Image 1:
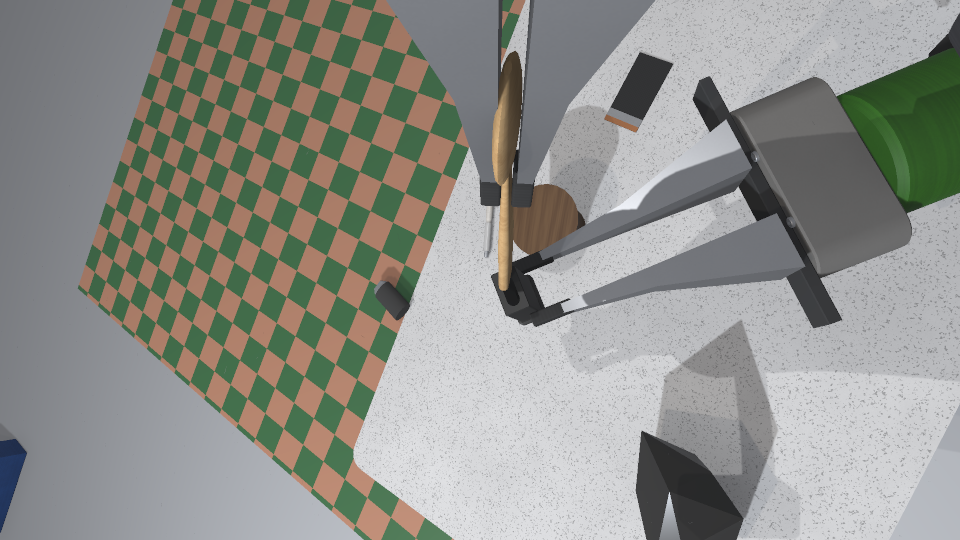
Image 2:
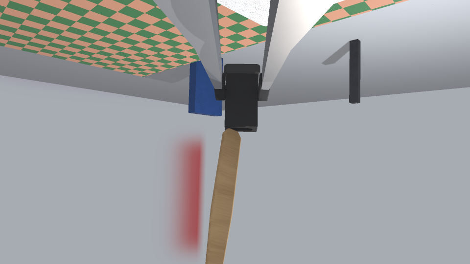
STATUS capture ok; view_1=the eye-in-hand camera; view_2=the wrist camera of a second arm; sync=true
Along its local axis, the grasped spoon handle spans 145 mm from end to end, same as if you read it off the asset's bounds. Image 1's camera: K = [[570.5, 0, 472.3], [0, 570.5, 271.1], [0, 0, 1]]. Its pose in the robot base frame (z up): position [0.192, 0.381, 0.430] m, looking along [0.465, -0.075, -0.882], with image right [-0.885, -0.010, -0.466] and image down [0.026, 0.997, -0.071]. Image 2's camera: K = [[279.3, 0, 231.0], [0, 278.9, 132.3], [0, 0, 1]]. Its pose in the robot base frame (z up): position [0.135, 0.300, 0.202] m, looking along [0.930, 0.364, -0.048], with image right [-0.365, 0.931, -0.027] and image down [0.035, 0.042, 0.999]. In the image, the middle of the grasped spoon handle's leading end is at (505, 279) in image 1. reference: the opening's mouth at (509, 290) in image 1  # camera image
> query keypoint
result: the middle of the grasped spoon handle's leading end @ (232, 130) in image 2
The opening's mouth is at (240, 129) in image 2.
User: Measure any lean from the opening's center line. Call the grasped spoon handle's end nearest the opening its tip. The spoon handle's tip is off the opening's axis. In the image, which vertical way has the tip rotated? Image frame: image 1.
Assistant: Down

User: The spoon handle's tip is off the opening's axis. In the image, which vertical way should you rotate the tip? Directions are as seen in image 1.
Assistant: Up

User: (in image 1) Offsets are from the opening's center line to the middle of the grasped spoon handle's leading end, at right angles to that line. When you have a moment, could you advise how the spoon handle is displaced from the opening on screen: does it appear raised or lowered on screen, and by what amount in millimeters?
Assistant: Raised, 4.9 mm

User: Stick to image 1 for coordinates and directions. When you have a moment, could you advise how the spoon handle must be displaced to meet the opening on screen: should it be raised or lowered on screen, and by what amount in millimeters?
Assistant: Lowered, 4.9 mm

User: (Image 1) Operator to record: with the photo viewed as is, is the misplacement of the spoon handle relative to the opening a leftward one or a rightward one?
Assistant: Leftward

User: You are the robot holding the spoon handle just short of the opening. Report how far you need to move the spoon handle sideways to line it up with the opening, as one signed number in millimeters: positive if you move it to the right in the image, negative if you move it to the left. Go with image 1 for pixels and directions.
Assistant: +1.9 mm

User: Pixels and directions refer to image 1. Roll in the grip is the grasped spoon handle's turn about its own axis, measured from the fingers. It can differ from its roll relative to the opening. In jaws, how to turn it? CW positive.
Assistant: -8°

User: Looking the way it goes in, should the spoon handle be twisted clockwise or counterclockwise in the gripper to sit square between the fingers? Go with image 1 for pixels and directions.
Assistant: It should be twisted counterclockwise in the gripper.

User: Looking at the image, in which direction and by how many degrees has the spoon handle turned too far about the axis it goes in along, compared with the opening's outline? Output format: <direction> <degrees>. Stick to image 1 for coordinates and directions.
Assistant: clockwise 31

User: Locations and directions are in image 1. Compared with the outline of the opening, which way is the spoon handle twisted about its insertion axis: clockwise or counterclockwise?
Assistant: It's twisted clockwise.
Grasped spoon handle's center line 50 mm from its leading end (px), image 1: (505, 237)
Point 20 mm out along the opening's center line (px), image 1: (499, 284)
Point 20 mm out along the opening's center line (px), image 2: (240, 160)
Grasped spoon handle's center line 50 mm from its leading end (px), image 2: (222, 208)
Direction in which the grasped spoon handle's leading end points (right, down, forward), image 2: [0.12, -0.85, 0.51]
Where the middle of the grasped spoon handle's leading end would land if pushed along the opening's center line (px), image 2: (232, 129)
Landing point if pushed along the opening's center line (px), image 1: (505, 280)
